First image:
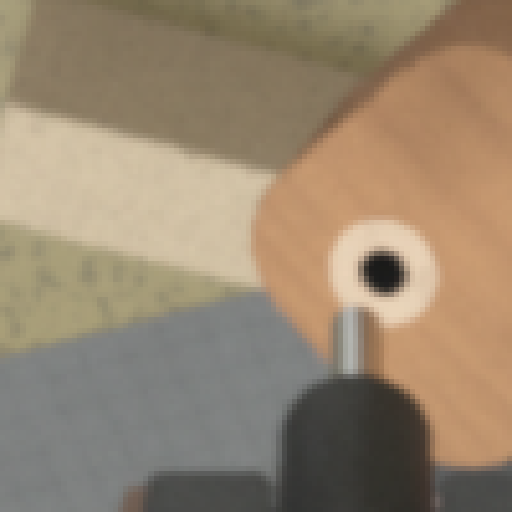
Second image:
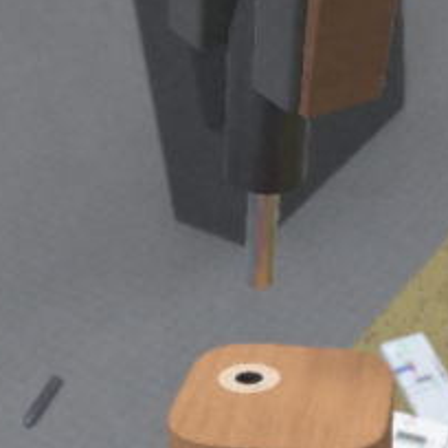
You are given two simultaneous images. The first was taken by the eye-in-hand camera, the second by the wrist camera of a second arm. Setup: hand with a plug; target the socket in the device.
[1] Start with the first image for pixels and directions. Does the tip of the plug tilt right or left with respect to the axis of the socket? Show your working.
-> Tip at (356, 325)
20 mm back along its center line: (356, 455)
If it were straight, that would be at (290, 429)
The difference has a component of 64.1 px right
At about 14.25 px/mm, that's 64.1 / 14.25 = 4.5 mm
Its back end leans asin(4.5 / 20) = 13° that way, so its tip points left
Answer: left
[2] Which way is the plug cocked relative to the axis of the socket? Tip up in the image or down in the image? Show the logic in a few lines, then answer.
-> Tip at (356, 325)
20 mm back along its center line: (356, 455)
If it were straight, that would be at (290, 429)
The difference has a component of 23.5 px down in the image
At about 13.5 px/mm, that's 23.5 / 13.5 = 1.7 mm
Its back end leans asin(1.7 / 20) = 5° that way, so its tip points up in the image
Answer: up
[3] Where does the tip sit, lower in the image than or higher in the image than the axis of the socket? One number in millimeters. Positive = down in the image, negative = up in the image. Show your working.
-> Tip at (356, 325), socket at (383, 272)
Gap along the axis ≈ 15.0 mm
Pushed straight in, it lands at (398, 259)
Its miss has a component of 13.9 px up in the image
Scale that way ≈ 11.68 px/mm
Offset = 13.9 / 11.68 = 1.2 mm
Answer: -1.2
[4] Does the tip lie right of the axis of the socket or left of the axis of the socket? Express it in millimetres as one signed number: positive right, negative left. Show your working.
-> Tip at (356, 325), socket at (383, 272)
Gap along the axis ≈ 15.0 mm
Pushed straight in, it lands at (398, 259)
Its miss has a component of 15.4 px right
Scale that way ≈ 12.15 px/mm
Offset = 15.4 / 12.15 = 1.3 mm
Answer: 1.3
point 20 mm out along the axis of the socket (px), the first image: (324, 363)
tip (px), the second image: (258, 283)
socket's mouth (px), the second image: (249, 378)
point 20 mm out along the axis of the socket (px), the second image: (245, 249)
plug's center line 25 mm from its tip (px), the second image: (267, 125)
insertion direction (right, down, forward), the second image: [0.01, 0.92, 0.40]
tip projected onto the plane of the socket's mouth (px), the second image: (260, 379)
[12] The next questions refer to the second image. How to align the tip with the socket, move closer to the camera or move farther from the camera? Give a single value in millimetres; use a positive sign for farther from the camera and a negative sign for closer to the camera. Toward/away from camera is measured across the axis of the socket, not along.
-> 0.4
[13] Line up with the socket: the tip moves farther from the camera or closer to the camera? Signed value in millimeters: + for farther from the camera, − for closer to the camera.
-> 0.4
